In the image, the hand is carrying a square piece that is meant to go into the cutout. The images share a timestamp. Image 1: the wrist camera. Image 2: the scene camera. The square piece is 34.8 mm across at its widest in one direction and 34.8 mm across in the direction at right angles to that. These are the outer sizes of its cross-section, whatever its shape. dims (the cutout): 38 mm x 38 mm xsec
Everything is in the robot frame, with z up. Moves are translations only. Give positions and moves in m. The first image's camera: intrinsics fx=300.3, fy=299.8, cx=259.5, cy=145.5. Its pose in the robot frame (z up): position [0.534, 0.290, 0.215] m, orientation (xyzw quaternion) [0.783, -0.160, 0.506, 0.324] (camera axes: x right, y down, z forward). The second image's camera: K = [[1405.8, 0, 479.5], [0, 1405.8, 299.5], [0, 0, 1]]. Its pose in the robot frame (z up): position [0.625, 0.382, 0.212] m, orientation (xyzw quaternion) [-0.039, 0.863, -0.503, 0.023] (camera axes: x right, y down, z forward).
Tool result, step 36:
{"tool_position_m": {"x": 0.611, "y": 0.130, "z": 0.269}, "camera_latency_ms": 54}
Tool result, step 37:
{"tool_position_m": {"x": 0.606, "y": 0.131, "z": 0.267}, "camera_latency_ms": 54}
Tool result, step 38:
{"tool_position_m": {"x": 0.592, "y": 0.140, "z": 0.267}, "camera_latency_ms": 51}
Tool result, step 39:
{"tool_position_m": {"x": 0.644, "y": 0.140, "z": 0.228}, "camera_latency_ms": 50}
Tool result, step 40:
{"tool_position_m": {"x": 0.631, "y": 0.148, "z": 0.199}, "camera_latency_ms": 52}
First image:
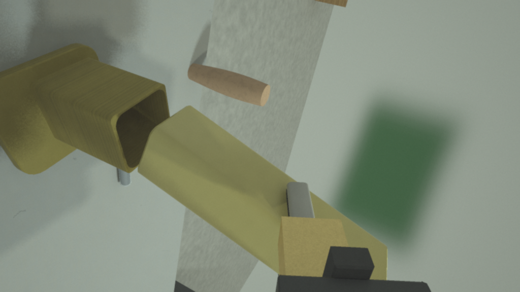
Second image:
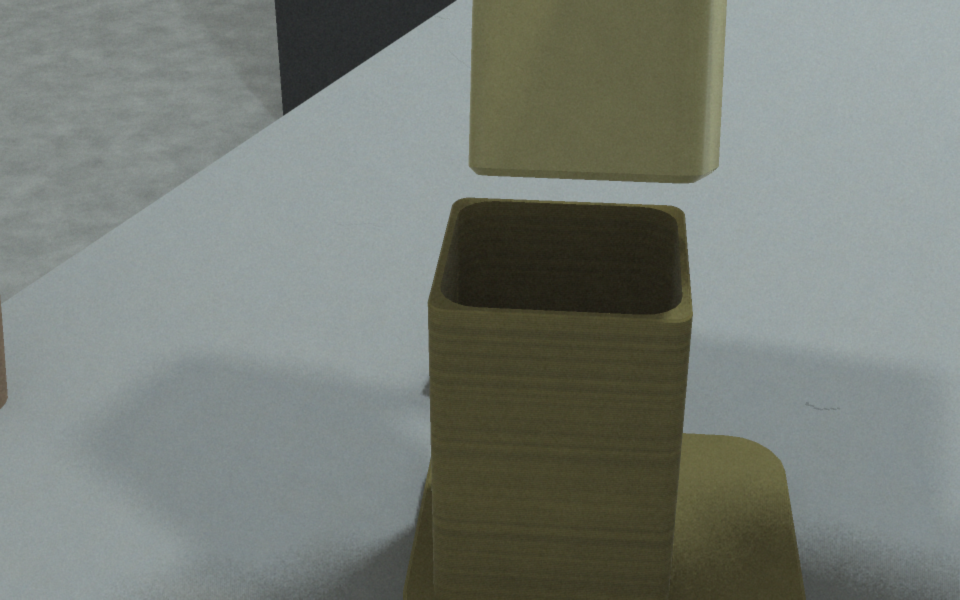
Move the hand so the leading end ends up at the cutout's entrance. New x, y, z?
{"x": 0.636, "y": 0.143, "z": 0.182}
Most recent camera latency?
52 ms
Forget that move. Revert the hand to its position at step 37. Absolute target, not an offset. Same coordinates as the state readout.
{"x": 0.606, "y": 0.131, "z": 0.267}
